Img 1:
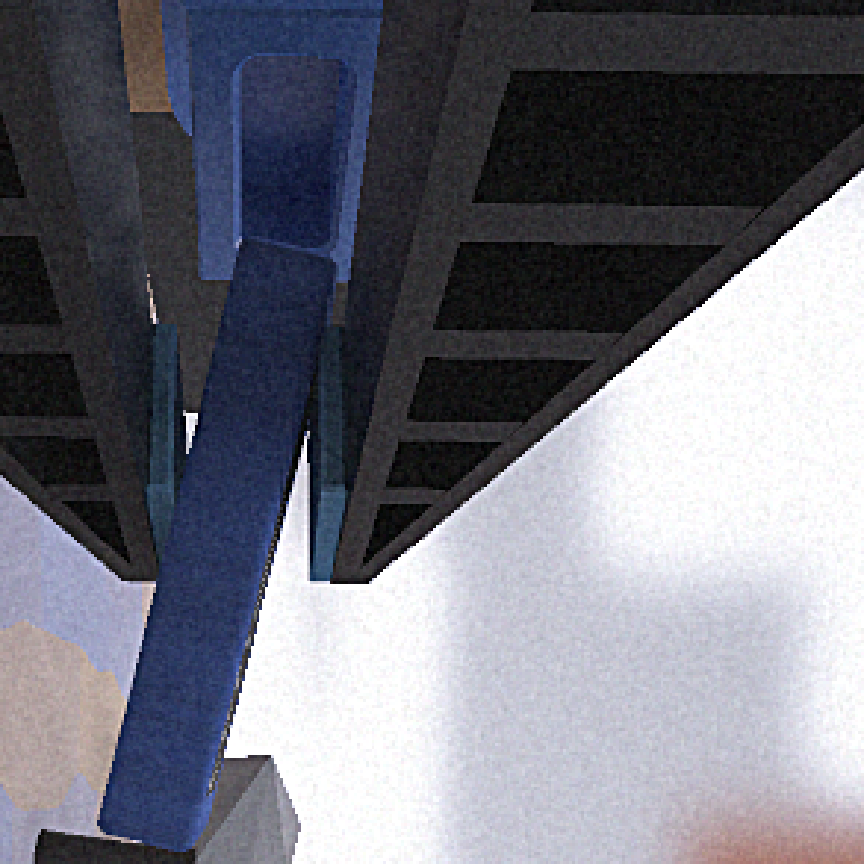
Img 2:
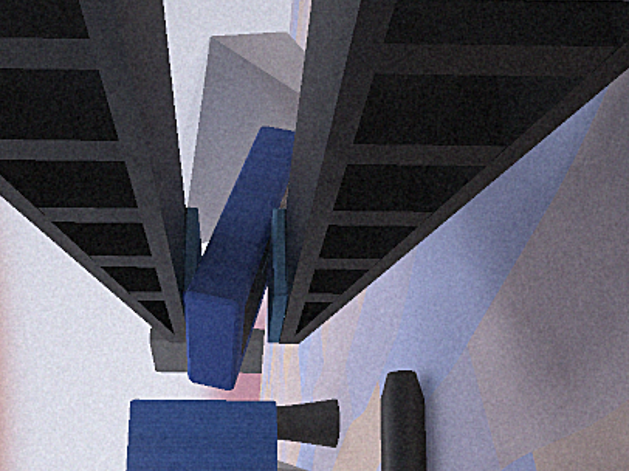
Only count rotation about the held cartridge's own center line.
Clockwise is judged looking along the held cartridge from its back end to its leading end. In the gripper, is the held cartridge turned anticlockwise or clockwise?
anticlockwise

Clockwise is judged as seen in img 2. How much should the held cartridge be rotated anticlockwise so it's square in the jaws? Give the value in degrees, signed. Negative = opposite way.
2
